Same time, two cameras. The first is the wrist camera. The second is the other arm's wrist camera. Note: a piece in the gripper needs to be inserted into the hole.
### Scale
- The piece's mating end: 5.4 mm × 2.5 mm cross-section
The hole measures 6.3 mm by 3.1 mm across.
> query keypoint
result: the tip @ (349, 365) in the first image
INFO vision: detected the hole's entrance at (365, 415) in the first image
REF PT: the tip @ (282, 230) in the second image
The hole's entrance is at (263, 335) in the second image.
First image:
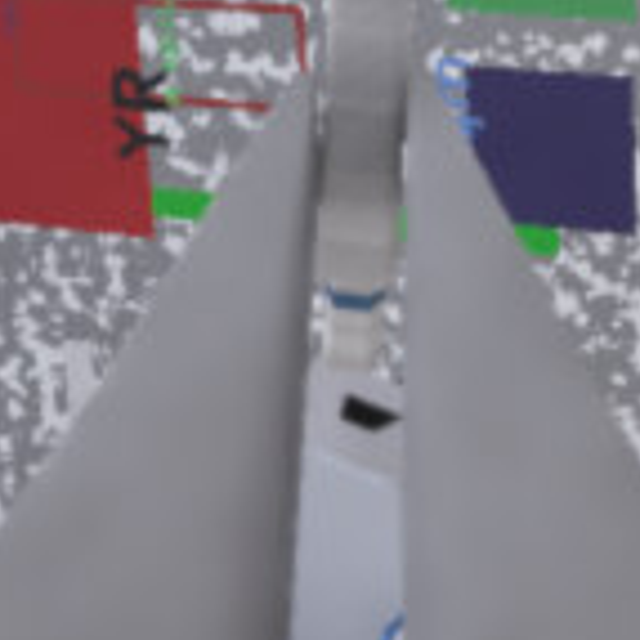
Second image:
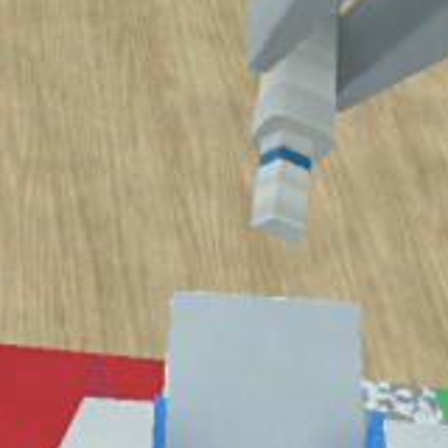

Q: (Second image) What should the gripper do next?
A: Tilt the piece's tail end 4.7 degrees to the left, pivoting on its tip. Roll it 23.6 degrees clockwise, as seen from its tail end. Shift the piece 1.6 mm to the left and 4.0 mm further from the camera. Then push it straight in.
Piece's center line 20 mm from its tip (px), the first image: (360, 184)
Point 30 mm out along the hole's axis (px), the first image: (355, 144)
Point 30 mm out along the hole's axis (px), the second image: (266, 100)
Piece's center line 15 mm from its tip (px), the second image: (294, 116)
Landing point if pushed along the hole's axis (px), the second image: (282, 310)
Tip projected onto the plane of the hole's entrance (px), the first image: (352, 446)

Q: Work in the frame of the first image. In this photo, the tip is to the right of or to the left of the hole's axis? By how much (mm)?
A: 1.3 mm left

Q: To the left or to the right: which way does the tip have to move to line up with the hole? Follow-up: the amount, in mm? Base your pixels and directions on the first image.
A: 1.3 mm right
